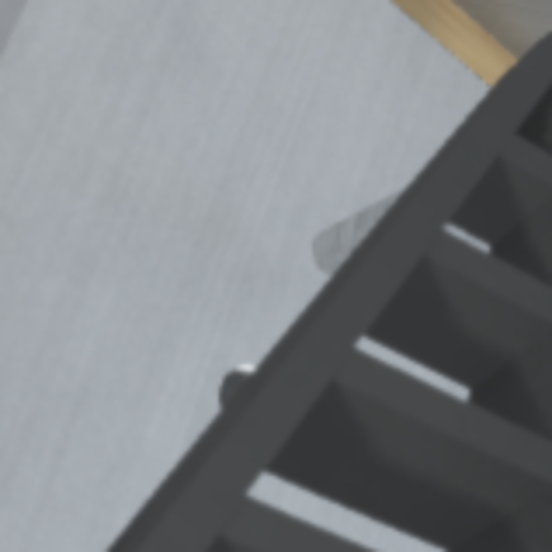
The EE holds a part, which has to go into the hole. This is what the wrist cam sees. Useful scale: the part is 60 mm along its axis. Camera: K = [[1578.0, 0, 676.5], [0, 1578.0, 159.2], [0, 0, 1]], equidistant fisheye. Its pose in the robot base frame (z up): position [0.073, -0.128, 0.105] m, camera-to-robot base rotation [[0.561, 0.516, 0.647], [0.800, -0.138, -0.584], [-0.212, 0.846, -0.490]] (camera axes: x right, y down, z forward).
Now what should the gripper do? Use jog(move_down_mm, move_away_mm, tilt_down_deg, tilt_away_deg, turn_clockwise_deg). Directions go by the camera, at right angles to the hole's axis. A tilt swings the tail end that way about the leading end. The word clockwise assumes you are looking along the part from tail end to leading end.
jog(12.0, -5.8, 8, 14, 0)

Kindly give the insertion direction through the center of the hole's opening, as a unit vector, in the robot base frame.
[0.00, -1.00, 0.00]

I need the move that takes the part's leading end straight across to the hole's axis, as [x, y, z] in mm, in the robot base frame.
[1.3, 0.0, 13.2]

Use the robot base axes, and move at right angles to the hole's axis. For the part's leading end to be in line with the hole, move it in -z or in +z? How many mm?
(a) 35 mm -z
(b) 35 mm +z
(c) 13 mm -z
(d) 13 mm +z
d

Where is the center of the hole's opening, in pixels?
(244, 397)

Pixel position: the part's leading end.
(332, 254)

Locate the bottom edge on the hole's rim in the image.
(248, 426)

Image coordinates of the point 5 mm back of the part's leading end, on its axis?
(357, 241)

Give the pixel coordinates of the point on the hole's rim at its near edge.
(222, 400)

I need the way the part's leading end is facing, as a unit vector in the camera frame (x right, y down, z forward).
[-0.62, 0.26, 0.74]

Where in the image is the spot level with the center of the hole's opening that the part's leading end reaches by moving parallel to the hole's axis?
(279, 261)

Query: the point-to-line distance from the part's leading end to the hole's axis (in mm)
13 mm
